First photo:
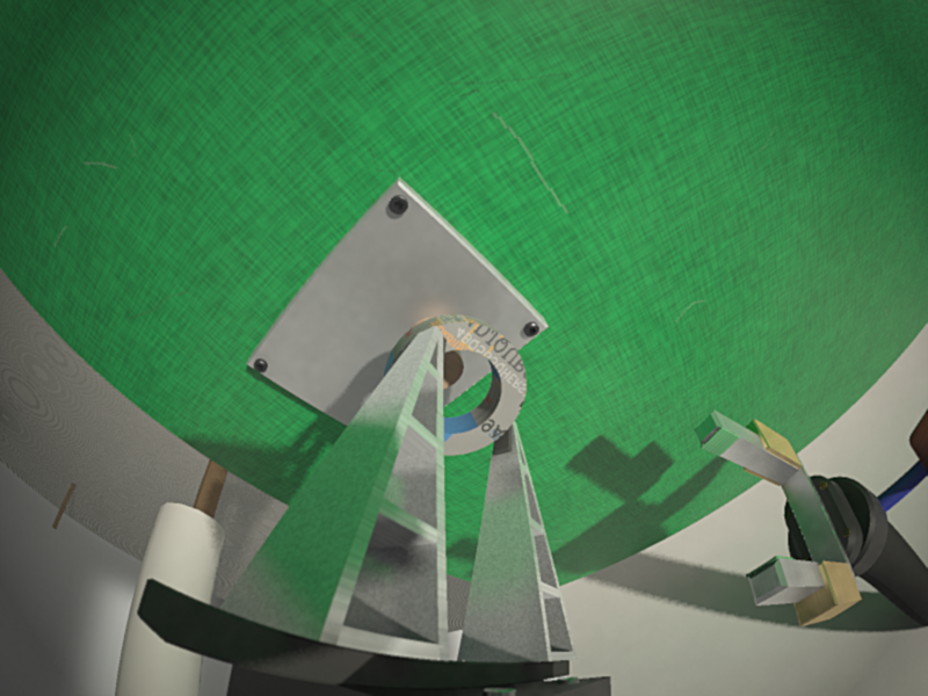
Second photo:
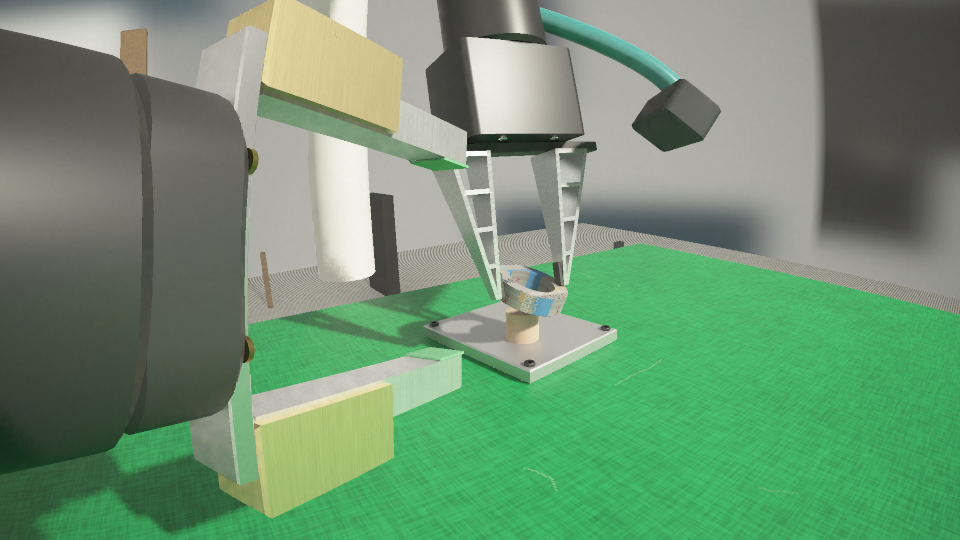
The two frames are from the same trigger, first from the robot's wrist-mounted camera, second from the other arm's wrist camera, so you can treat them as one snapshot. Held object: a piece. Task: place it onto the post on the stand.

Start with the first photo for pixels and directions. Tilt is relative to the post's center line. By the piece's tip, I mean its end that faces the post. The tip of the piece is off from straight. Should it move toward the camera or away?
toward
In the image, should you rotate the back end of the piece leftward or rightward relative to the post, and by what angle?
Leftward, 7.2°
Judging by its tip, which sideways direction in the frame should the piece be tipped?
Right
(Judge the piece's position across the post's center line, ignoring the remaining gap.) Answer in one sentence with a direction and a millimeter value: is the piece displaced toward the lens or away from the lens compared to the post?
It is displaced 2 mm toward the lens.
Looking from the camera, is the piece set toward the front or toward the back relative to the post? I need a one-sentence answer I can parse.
It is set toward the front.
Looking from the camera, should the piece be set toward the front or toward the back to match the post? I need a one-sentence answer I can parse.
It should be set toward the back.
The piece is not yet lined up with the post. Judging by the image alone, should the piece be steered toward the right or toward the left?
Toward the left
